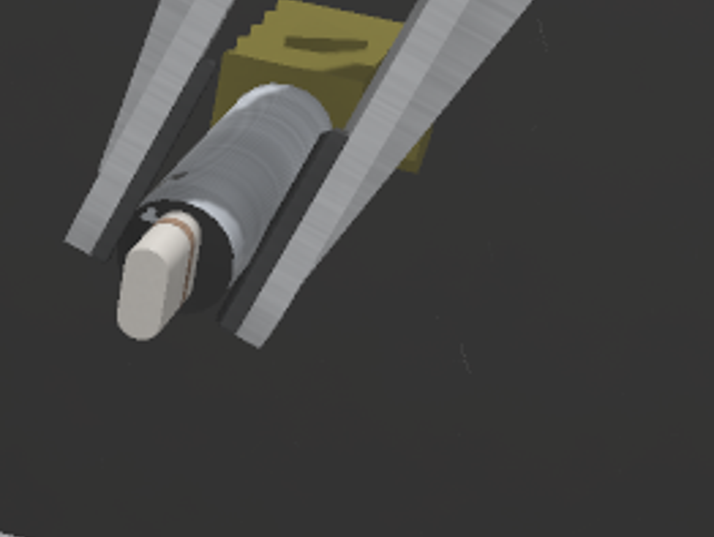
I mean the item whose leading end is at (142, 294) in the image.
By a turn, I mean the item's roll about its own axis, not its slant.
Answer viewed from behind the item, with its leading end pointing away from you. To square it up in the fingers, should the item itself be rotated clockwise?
No

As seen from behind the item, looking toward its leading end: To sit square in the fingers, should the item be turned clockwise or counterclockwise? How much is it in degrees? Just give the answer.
Counterclockwise, 19°

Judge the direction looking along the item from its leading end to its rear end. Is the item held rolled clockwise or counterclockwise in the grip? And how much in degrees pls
Counterclockwise, 19°

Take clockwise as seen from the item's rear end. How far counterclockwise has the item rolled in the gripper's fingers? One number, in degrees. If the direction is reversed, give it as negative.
-19
